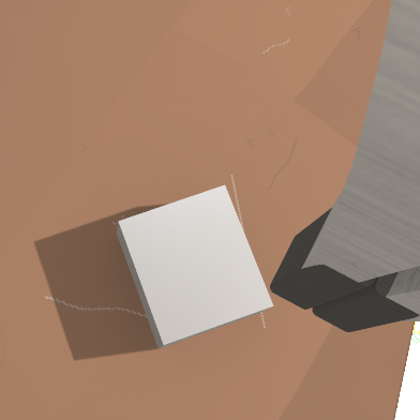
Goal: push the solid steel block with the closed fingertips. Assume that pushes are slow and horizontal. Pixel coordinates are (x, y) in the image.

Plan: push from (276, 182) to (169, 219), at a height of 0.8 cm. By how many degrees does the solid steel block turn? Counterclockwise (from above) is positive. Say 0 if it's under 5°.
39
